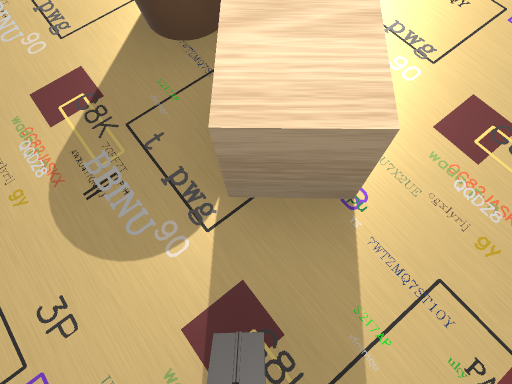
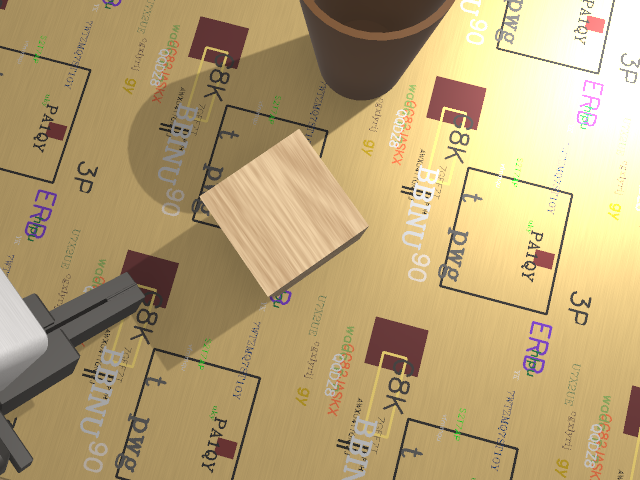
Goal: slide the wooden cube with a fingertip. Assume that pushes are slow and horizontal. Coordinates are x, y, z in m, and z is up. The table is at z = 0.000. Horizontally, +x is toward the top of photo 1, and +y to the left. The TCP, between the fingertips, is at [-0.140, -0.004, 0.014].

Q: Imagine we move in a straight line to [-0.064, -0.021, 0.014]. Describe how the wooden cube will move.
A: It slides along with almost no turn.
